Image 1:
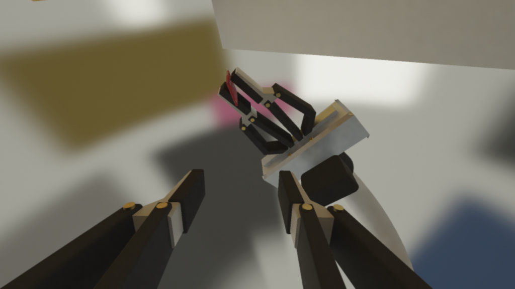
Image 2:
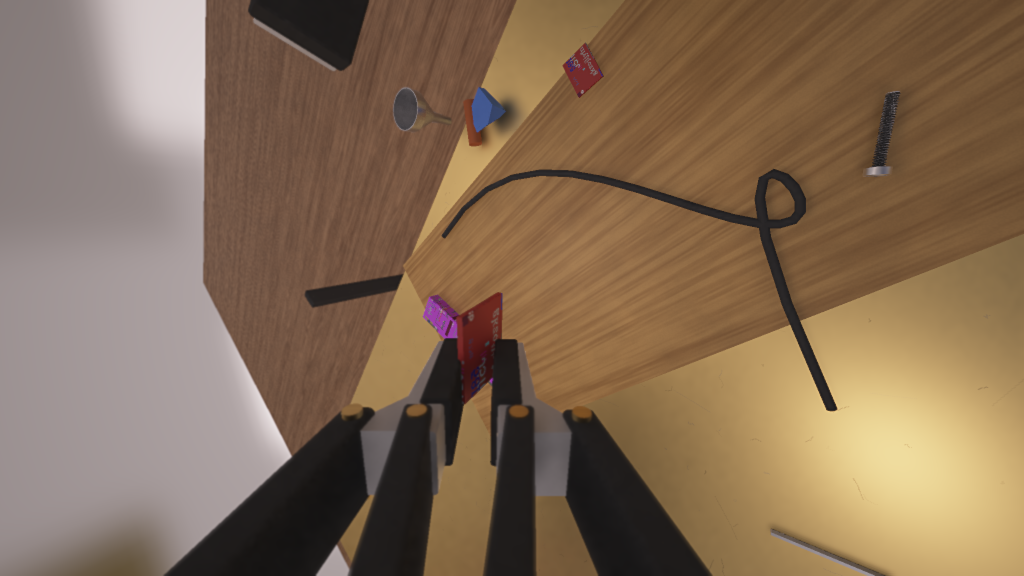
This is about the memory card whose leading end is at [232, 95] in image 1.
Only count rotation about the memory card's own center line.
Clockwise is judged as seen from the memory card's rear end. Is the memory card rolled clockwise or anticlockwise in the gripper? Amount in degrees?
anticlockwise, 29.7°
